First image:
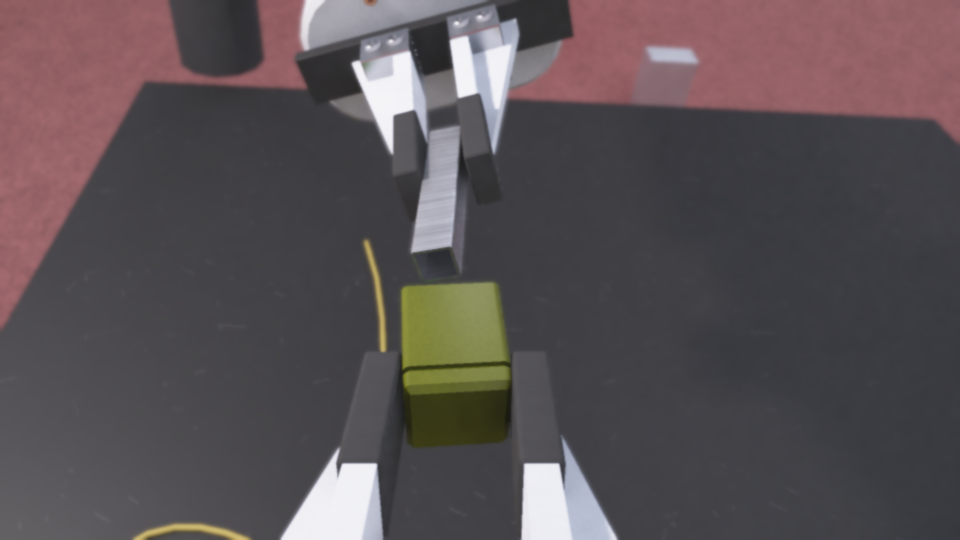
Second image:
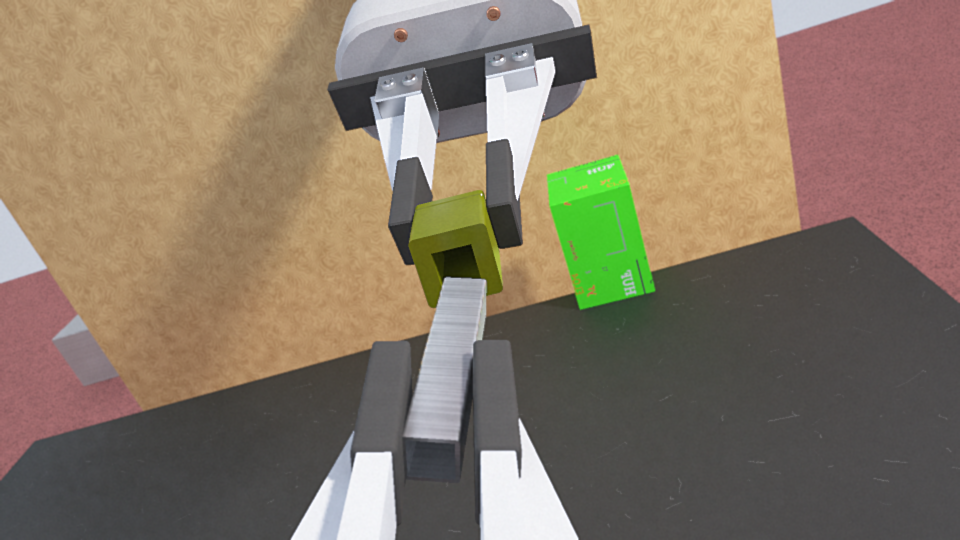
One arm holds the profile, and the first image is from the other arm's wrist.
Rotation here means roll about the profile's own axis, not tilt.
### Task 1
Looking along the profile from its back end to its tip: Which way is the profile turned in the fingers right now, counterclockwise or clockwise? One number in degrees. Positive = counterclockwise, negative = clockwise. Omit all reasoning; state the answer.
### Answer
0
